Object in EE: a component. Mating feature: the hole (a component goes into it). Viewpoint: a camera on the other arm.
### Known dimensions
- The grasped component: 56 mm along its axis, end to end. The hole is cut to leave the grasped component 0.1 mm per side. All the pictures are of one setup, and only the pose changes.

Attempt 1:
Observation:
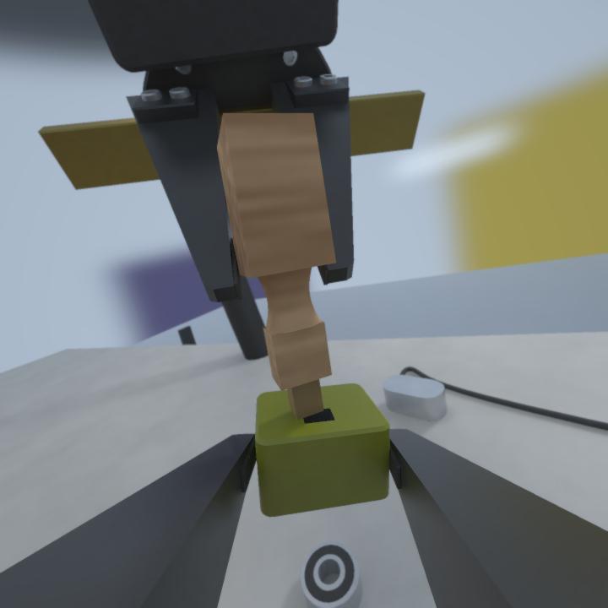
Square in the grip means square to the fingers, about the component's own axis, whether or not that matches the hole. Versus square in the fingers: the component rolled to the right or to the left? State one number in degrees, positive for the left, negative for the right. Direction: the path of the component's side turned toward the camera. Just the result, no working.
-12

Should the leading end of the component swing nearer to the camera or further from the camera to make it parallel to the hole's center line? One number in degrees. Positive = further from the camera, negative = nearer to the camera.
-2

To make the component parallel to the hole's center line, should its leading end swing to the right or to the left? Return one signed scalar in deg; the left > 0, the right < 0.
6

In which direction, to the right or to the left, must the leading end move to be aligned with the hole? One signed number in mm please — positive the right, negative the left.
2.3

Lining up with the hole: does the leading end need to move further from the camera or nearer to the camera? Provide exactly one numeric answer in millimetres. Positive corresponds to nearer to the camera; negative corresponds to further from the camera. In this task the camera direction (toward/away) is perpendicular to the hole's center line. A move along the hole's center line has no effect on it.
1.3
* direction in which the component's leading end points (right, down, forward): [0.15, 0.97, 0.20]

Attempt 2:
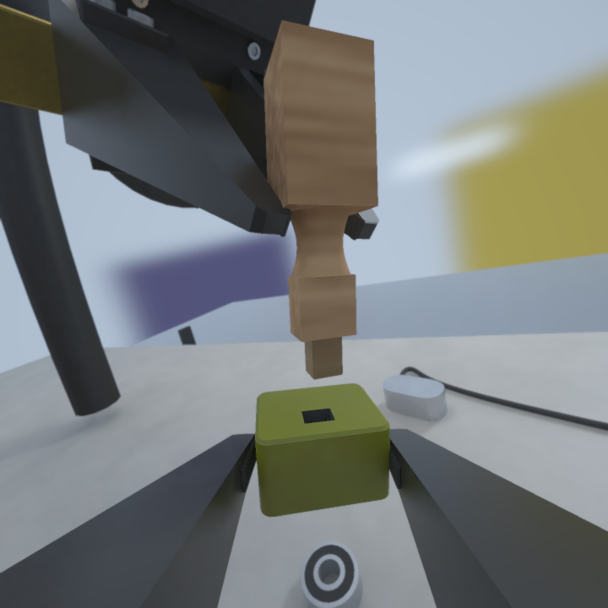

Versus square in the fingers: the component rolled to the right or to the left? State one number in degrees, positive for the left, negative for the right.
19

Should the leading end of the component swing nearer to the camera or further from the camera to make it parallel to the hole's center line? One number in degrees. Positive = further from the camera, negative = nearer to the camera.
1

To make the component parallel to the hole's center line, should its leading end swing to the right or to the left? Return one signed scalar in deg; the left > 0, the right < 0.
0

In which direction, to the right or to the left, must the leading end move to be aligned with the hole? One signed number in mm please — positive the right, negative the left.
-1.5

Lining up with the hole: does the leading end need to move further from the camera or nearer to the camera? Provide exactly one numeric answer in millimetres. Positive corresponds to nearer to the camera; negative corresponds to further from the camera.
-2.0
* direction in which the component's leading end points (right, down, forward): [0.04, 0.99, 0.15]

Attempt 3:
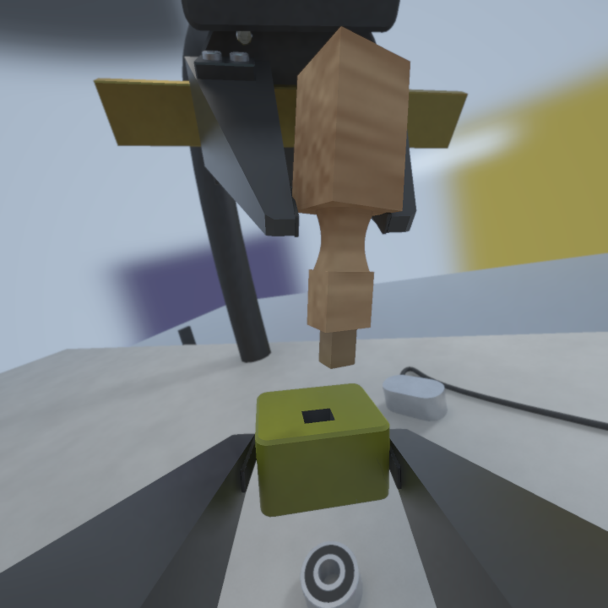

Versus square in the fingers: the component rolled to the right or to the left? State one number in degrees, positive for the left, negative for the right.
-21

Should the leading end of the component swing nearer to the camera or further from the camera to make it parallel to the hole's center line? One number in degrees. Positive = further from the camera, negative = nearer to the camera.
1

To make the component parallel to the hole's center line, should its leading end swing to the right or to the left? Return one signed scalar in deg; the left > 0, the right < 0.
-4

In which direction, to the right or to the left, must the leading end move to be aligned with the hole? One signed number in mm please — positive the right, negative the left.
-4.3

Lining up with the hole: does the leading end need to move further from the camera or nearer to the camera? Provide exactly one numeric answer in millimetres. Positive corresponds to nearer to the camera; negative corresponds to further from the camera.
1.7
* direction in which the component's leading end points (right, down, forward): [-0.03, 0.99, 0.16]

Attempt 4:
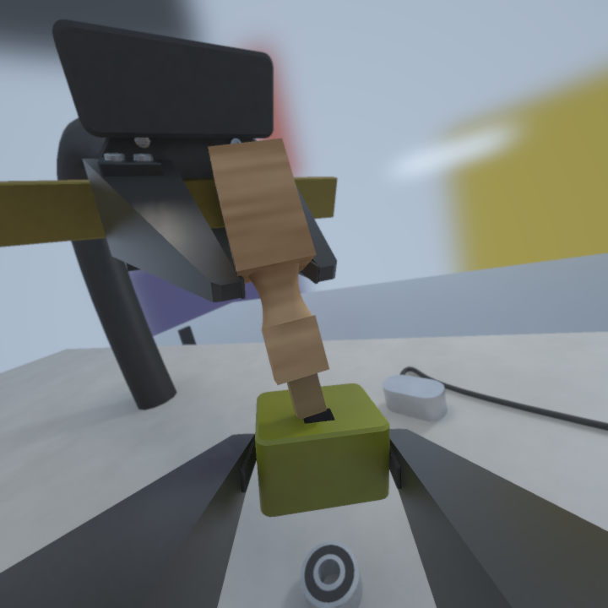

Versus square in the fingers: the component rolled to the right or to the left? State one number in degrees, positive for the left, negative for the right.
13

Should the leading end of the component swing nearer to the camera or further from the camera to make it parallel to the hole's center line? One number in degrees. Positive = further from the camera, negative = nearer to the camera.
13

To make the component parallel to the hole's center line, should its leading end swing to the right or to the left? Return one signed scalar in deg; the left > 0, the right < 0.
13

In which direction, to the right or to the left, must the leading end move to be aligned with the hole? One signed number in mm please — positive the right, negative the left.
1.5

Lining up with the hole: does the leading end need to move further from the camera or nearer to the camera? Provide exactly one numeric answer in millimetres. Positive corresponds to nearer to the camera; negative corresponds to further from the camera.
-0.7
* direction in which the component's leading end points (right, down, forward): [0.25, 0.97, -0.05]

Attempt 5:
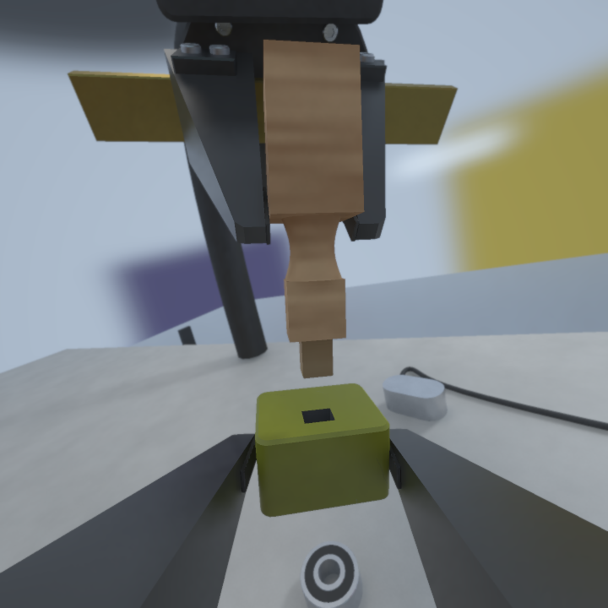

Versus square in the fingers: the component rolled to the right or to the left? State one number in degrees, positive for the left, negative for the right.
0

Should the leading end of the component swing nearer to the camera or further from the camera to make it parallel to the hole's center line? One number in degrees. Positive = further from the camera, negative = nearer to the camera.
0

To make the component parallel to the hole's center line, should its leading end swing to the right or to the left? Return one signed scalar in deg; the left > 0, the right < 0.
0

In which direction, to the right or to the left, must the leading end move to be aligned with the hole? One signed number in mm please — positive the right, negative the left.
0.0

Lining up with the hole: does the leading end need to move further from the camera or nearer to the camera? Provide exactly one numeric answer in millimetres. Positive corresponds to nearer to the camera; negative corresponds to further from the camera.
0.0
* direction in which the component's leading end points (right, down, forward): [0.04, 0.98, 0.17]

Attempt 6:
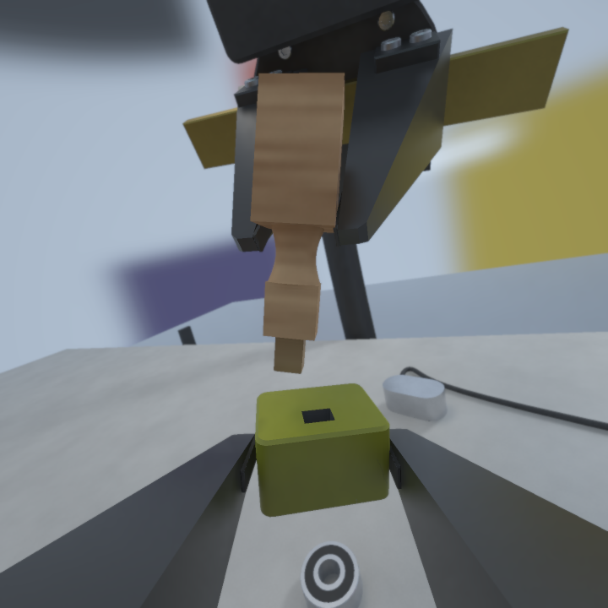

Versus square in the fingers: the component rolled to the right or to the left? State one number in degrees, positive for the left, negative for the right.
-10

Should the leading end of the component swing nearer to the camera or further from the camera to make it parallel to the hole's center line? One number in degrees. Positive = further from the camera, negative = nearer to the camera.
0

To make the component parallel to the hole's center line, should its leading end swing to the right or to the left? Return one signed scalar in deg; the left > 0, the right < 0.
-6

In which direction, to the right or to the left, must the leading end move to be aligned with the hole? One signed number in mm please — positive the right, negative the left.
5.8

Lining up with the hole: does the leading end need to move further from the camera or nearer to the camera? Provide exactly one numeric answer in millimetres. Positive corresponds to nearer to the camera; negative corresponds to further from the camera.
5.1
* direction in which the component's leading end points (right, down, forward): [-0.07, 0.98, 0.16]
